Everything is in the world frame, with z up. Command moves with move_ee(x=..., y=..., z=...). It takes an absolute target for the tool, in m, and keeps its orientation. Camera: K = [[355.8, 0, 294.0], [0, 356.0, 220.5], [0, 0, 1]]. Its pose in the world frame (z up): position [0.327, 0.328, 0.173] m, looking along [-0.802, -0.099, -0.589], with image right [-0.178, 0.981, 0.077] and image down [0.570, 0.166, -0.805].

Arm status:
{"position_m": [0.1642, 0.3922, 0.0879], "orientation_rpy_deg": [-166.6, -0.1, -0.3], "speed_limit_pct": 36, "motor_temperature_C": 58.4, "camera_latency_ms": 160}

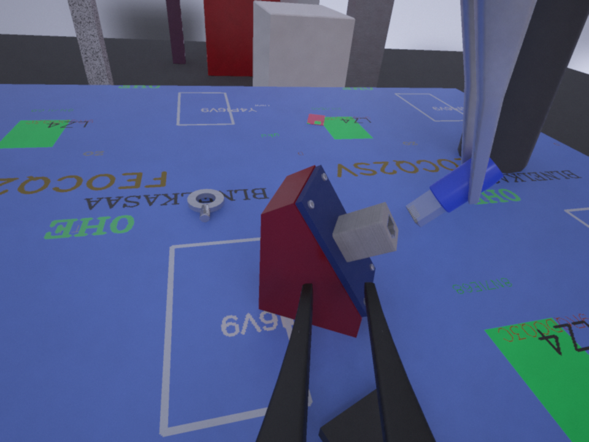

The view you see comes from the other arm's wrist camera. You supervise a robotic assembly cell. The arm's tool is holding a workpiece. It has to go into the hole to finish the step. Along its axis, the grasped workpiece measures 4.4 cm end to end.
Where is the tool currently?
[0.1642, 0.3922, 0.0879]

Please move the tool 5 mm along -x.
move_ee(x=0.1592, y=0.3922, z=0.0879)
